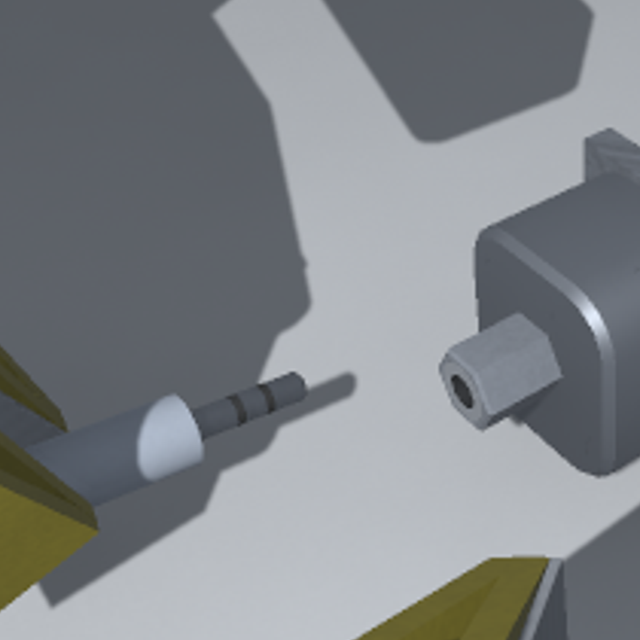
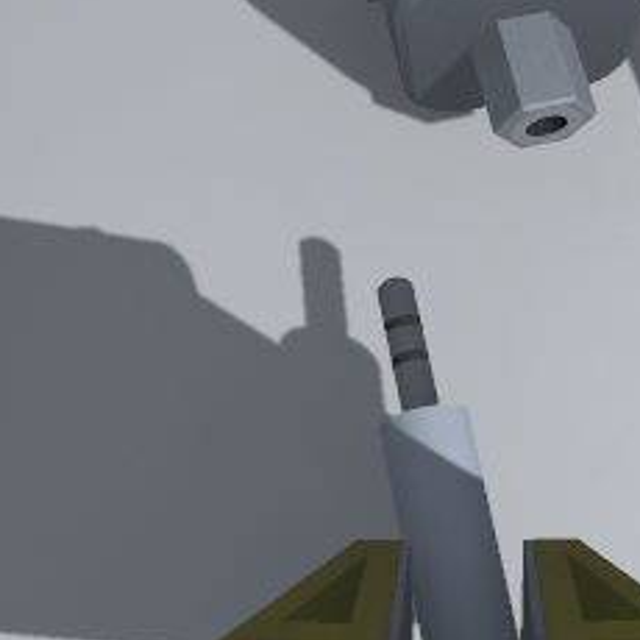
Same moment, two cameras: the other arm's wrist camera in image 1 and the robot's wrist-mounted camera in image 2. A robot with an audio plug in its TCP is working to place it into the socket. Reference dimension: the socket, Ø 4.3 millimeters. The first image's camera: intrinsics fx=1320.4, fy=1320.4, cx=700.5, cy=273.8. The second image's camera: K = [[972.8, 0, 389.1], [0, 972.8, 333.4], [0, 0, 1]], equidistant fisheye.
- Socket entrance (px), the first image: (462, 391)
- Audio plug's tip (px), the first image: (301, 384)
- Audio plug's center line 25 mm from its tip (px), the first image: (83, 469)
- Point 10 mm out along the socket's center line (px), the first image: (384, 433)
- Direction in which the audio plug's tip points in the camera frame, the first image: [0.72, -0.30, 0.63]
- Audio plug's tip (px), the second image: (393, 283)
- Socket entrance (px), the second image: (546, 126)
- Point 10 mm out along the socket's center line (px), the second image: (573, 221)
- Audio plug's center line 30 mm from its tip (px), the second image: (460, 592)
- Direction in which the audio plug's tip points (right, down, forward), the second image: [-0.19, -0.91, 0.37]
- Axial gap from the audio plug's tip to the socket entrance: 10.6 mm
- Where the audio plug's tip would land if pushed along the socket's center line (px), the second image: (372, 183)
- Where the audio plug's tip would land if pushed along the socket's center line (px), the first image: (381, 345)
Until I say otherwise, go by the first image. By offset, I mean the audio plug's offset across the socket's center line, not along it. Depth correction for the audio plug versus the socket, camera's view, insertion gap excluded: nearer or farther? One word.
nearer
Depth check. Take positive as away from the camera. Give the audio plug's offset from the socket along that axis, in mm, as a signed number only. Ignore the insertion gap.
+15.8
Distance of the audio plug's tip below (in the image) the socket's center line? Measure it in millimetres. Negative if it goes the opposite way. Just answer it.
-9.1
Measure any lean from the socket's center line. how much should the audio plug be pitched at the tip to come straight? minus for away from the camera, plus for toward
+5.3°
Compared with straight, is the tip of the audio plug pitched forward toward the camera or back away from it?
The tip is pitched back away from the camera.
